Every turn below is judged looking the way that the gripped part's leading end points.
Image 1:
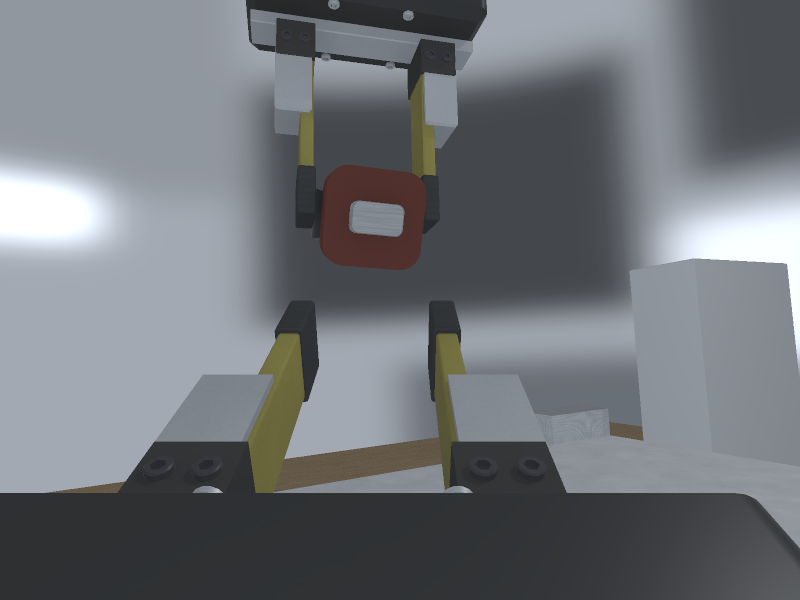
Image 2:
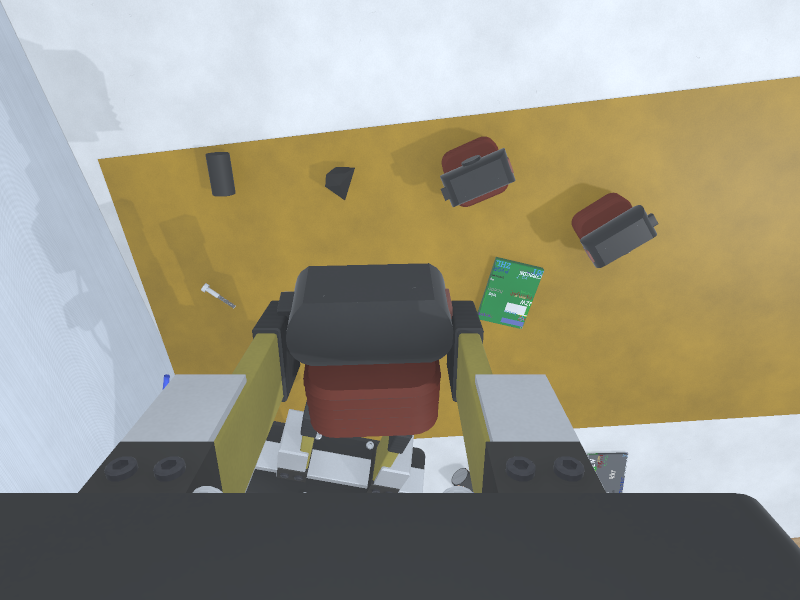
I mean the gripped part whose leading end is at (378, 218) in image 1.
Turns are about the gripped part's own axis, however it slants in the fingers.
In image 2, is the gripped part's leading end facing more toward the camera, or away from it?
Away
